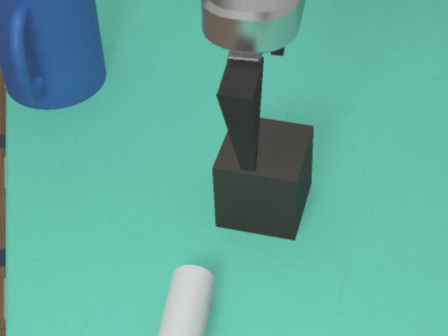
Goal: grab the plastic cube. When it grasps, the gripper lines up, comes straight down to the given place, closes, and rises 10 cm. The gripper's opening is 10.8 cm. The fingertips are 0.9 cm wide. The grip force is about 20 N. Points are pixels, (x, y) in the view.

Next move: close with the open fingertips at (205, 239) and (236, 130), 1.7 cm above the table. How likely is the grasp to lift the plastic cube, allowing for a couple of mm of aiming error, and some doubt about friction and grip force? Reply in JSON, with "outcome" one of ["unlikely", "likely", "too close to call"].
{"outcome": "too close to call"}
